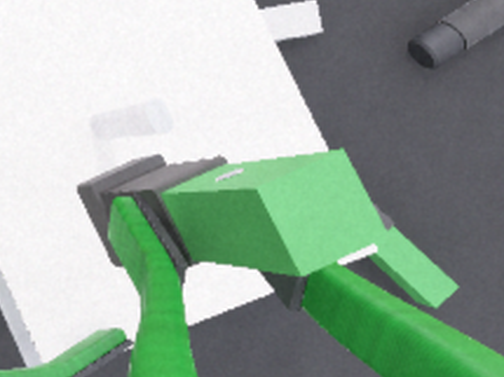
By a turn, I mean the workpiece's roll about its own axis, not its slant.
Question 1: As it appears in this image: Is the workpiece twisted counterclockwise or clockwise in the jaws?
counterclockwise

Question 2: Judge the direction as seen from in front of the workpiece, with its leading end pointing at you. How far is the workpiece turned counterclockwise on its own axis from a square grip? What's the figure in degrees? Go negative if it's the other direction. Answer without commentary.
-24
